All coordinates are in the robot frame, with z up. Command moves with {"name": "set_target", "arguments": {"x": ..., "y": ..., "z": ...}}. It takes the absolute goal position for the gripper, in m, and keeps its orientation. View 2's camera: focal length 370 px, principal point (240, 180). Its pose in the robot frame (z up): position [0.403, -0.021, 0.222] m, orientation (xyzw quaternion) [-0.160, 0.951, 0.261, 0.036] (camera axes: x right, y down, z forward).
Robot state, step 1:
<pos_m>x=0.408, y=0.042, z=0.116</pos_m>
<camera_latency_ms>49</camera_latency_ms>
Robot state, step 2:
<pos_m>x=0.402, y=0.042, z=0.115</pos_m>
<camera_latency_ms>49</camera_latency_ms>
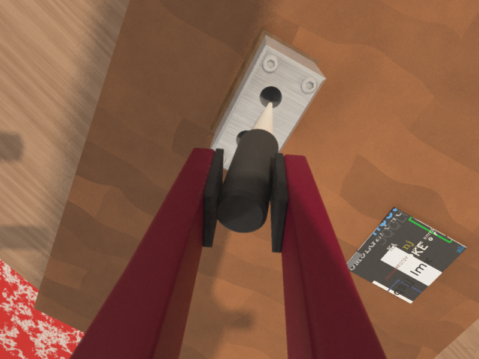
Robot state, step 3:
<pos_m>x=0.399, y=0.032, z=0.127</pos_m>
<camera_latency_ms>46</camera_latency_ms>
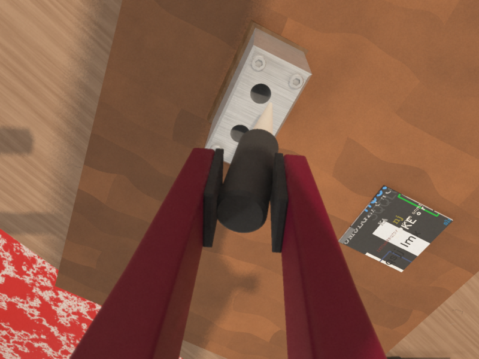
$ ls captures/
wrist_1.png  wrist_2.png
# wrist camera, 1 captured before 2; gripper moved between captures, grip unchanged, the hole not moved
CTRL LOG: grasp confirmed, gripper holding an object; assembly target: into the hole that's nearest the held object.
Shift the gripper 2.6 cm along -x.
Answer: {"name": "set_target", "arguments": {"x": 0.373, "y": 0.032, "z": 0.127}}
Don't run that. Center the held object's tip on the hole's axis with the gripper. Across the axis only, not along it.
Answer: {"name": "set_target", "arguments": {"x": 0.403, "y": 0.035, "z": 0.127}}
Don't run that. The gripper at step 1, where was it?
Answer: x=0.408, y=0.042, z=0.116
